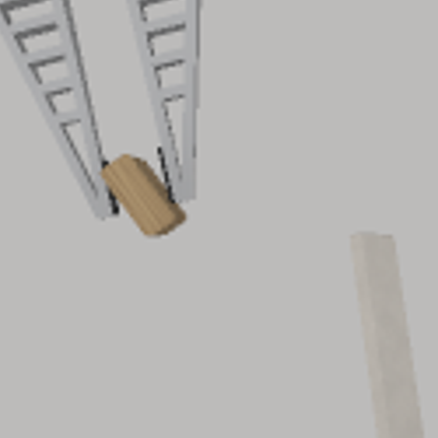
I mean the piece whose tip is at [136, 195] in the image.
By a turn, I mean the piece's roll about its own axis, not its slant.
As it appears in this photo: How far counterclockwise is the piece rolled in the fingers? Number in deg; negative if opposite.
23.5

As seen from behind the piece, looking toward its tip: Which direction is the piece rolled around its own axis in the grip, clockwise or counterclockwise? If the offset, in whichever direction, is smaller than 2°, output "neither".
Clockwise

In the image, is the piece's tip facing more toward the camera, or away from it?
Toward

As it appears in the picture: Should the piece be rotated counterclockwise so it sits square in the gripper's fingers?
No
